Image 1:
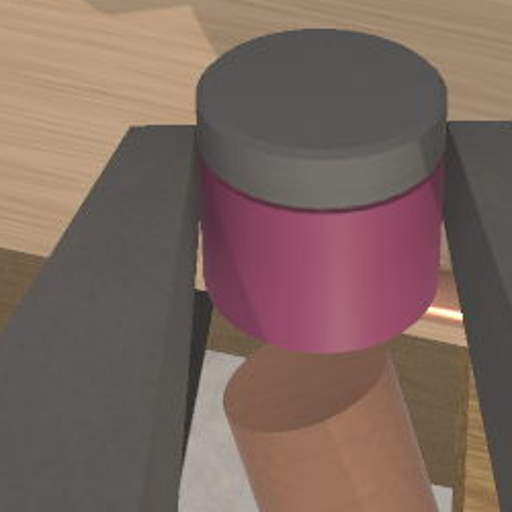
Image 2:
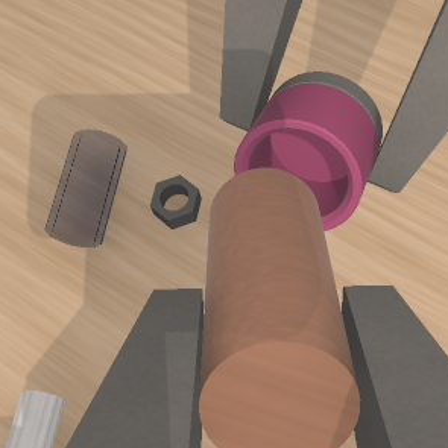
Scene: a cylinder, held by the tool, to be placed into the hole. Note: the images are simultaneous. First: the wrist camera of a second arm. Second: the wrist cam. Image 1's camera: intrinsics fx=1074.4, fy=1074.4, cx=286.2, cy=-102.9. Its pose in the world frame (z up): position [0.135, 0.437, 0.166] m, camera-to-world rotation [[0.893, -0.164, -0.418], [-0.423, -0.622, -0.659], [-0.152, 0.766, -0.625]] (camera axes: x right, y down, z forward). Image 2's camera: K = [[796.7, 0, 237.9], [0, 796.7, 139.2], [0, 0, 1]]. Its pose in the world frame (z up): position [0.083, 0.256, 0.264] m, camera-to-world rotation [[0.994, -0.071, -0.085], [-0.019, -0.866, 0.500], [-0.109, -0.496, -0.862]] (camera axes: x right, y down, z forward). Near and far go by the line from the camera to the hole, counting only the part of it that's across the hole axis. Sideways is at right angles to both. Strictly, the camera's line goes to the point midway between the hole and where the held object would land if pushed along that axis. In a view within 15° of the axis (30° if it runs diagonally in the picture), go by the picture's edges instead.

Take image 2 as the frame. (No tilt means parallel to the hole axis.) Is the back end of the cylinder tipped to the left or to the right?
right
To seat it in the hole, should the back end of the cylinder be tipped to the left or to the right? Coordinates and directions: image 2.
left
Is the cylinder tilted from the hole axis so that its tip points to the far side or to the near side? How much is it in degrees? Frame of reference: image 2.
Far side, 15 deg
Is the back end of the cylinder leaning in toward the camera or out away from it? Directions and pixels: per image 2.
toward
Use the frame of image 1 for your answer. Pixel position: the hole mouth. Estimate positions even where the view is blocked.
(320, 269)
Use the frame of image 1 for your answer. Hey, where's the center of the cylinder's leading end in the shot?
(305, 374)
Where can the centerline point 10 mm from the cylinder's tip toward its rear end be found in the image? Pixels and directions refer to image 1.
(329, 448)
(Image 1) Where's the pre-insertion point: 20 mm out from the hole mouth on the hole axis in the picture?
(320, 406)
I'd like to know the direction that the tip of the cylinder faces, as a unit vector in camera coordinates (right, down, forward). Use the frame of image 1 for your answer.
[-0.30, -0.95, -0.12]
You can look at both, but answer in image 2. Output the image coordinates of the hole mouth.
(295, 179)
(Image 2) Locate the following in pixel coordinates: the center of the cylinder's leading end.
(264, 217)
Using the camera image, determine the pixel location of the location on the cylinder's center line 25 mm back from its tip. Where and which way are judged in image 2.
(270, 293)
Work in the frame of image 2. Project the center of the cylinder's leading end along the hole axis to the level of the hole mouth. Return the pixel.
(287, 176)
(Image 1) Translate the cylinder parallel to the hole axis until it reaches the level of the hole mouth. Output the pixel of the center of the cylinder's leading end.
(304, 268)
